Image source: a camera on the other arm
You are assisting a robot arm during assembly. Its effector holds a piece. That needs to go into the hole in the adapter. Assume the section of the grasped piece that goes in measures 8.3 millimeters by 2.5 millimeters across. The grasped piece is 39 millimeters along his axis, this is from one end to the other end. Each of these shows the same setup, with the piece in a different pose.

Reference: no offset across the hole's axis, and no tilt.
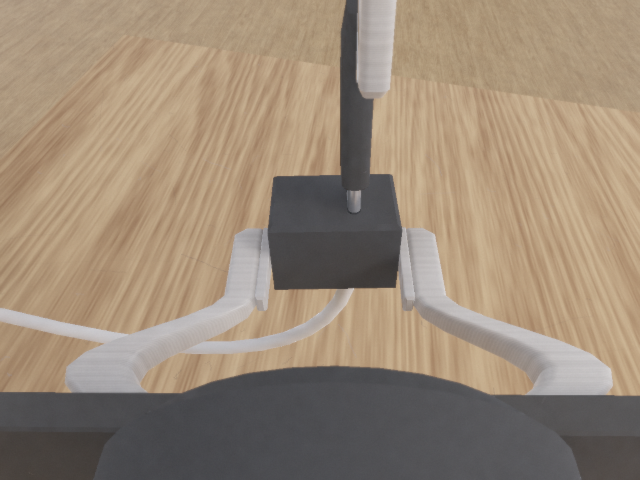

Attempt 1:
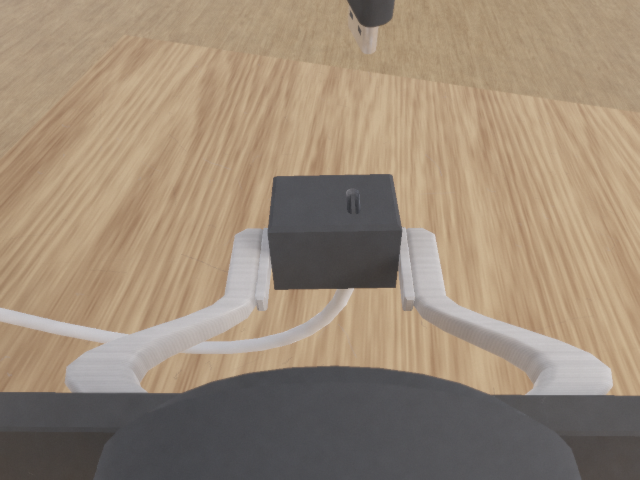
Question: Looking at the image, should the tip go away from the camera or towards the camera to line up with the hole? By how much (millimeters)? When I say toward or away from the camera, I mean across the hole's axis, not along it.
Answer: towards, 1 mm
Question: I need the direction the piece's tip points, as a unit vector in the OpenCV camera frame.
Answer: [0.01, 0.45, 0.89]
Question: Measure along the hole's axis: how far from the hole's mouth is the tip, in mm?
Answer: 33 mm

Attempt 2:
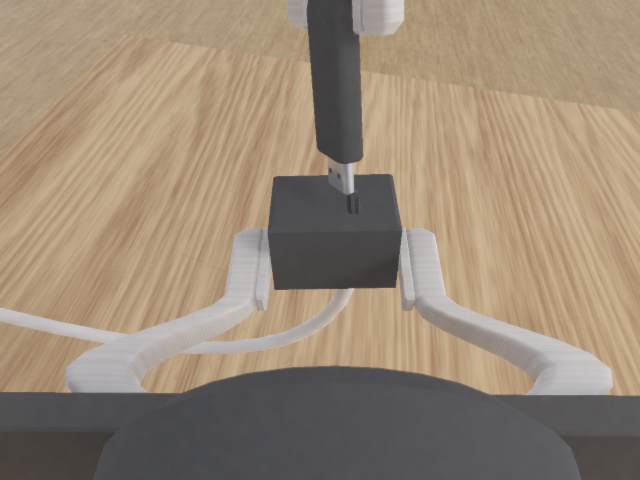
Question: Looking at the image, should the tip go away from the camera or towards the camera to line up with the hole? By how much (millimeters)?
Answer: 0 mm
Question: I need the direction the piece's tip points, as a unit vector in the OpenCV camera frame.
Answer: [0.07, 0.88, 0.48]
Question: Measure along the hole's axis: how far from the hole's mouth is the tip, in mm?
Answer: 4 mm

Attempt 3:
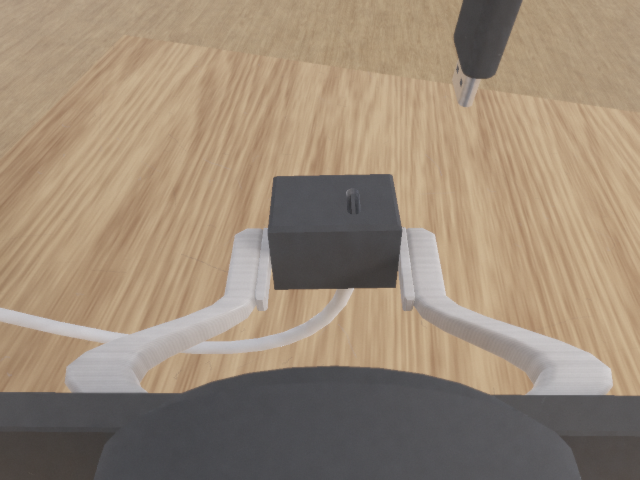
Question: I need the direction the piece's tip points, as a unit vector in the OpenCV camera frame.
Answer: [-0.04, 0.60, 0.80]
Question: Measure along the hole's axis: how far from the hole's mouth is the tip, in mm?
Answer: 24 mm

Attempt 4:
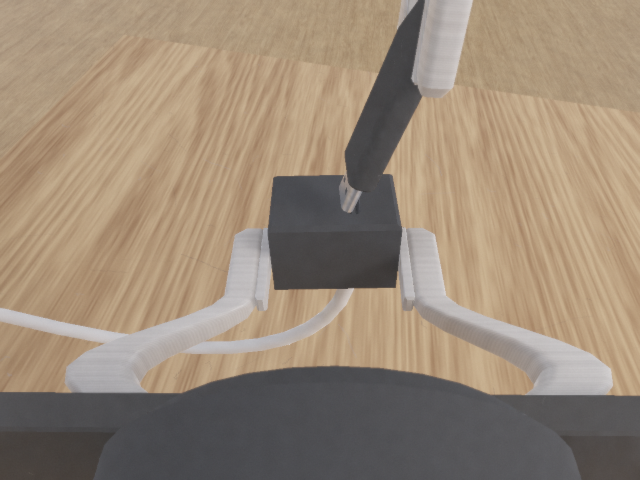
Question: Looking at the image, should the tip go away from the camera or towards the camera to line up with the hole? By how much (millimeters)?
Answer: away, 3 mm
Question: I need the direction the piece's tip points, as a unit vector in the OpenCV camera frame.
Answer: [-0.32, 0.69, 0.65]
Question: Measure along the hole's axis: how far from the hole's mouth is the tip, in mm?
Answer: 3 mm

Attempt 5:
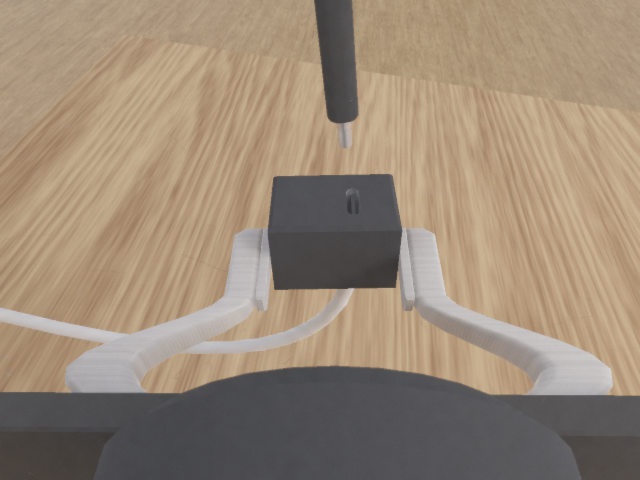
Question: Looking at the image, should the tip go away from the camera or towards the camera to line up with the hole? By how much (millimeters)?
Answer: 0 mm
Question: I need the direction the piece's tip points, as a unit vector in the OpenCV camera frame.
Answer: [0.10, 0.65, 0.75]
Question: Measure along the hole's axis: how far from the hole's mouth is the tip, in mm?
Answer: 16 mm

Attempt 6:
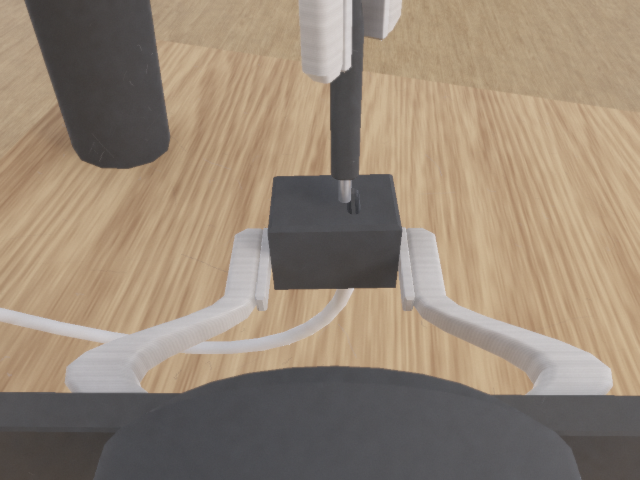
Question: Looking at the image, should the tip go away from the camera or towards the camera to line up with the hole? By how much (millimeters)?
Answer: 0 mm
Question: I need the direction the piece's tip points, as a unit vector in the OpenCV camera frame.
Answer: [0.02, 0.73, 0.68]
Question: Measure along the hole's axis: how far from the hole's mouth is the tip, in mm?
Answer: 2 mm

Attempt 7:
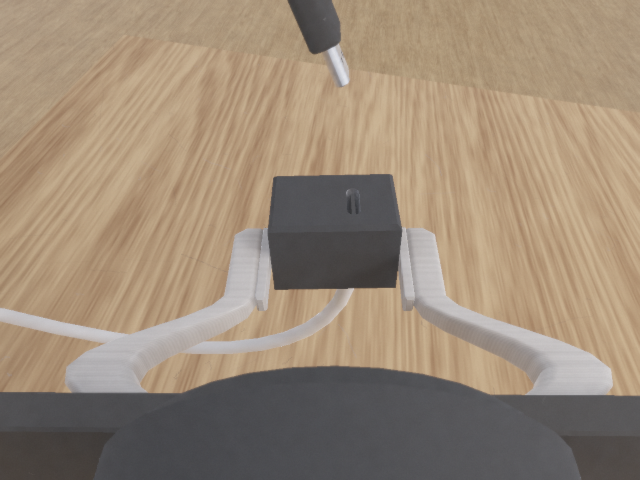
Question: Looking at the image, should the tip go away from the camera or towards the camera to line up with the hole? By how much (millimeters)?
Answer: 0 mm
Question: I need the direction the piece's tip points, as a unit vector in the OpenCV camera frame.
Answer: [0.40, 0.74, 0.55]
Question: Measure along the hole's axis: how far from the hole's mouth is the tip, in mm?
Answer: 27 mm
